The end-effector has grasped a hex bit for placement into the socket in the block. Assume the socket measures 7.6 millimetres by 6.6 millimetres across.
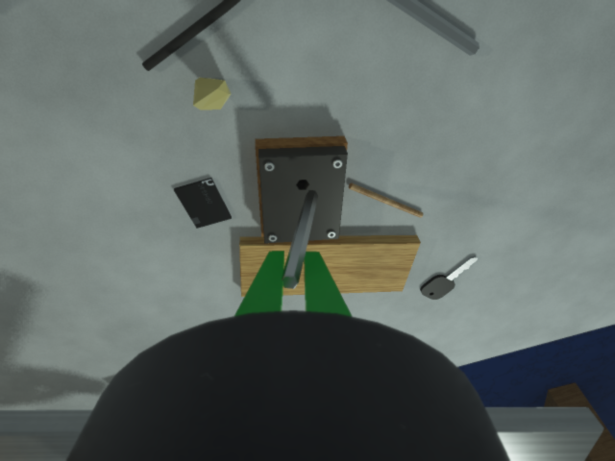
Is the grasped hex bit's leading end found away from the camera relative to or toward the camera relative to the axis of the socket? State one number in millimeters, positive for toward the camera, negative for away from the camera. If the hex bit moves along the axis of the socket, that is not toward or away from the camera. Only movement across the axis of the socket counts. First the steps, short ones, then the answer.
Tip at (312, 195), socket at (302, 184)
Gap along the axis ≈ 14.1 mm
Pushed straight in, it lands at (308, 180)
Its miss has a component of 2.7 px toward the camera
Scale that way ≈ 1.47 px/mm
Offset = 2.7 / 1.47 = 1.8 mm
Final answer: 1.8
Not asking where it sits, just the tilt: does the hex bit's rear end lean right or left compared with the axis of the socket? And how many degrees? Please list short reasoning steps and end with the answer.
Tip at (312, 195)
50 mm back along its center line: (300, 241)
If it were straight, that would be at (326, 260)
The difference has a component of 21.9 px left
At about 2.32 px/mm, that's 21.9 / 2.32 = 9.4 mm
Its rear end leans asin(9.4 / 50) = 11° that way, so its tip points right
Final answer: left, 11 degrees
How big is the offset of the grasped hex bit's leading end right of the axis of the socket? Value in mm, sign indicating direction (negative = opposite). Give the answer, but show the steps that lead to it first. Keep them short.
Tip at (312, 195), socket at (302, 184)
Gap along the axis ≈ 14.1 mm
Pushed straight in, it lands at (308, 180)
Its miss has a component of 6.9 px right
Scale that way ≈ 1.76 px/mm
Offset = 6.9 / 1.76 = 3.9 mm
Final answer: 3.9
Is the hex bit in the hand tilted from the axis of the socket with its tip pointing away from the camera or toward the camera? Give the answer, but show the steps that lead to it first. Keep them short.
Tip at (312, 195)
50 mm back along its center line: (300, 241)
If it were straight, that would be at (326, 260)
The difference has a component of 20.3 px toward the camera
At about 1.67 px/mm, that's 20.3 / 1.67 = 12.2 mm
Its rear end leans asin(12.2 / 50) = 14° that way, so its tip points away from the camera
Final answer: away
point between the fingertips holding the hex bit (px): (294, 254)
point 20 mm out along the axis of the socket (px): (306, 205)
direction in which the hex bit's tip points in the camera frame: [0.11, -0.47, 0.87]
